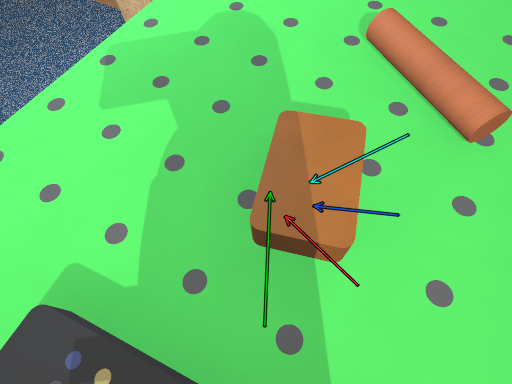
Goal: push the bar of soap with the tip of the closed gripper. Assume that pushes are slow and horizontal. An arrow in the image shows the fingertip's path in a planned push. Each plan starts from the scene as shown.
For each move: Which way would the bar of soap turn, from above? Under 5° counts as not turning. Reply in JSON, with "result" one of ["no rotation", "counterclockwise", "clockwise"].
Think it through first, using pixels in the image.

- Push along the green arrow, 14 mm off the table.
Center of mass: [309, 181]
Path: [264, 325] to [270, 192]
Looking along the push, its line passes 23 mm left of the center of mass.
Pushing on the left turns it clockwise.
Answer: {"result": "clockwise"}

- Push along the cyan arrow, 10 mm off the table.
Center of mass: [309, 181]
Path: [408, 134] to [310, 182]
The line of the push goes through the center of mass.
The fingertip meets that side 42° from head-on, so it slides along it, and the force ends up right of the center of mass.
That turns it counterclockwise.
Answer: {"result": "counterclockwise"}
